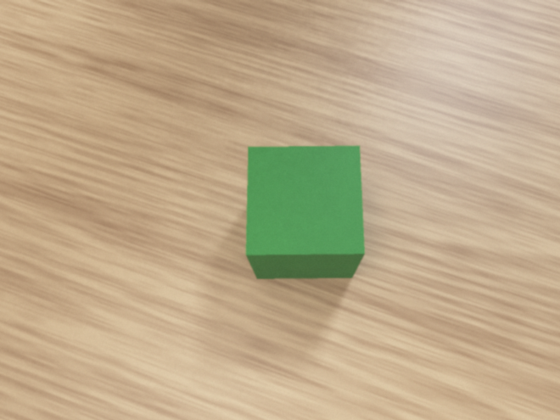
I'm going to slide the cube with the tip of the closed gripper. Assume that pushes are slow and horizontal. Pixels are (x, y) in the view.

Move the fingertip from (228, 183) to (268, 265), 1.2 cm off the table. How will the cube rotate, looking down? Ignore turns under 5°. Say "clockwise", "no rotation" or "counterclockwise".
counterclockwise

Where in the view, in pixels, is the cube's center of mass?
(304, 217)

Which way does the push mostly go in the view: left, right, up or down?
down
